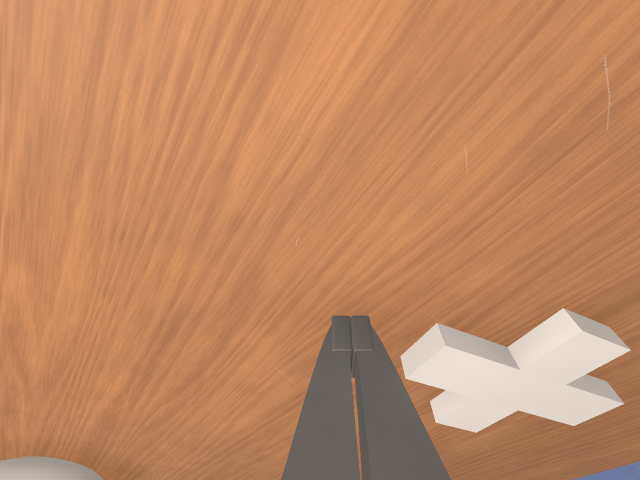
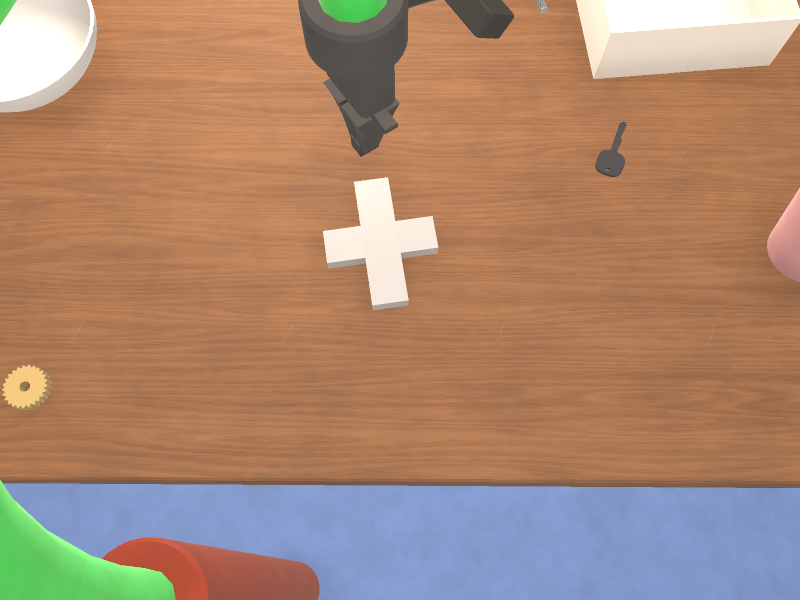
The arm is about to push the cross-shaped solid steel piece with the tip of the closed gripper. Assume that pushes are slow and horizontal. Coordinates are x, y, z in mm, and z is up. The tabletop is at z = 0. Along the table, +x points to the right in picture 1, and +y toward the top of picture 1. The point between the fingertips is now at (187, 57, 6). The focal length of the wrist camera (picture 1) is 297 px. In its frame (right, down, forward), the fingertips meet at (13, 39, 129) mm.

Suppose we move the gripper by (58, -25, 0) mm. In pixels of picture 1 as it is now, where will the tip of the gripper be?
(465, 364)

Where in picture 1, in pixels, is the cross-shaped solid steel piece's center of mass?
(513, 380)

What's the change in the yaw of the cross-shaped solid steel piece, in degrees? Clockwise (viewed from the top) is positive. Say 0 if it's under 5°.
0
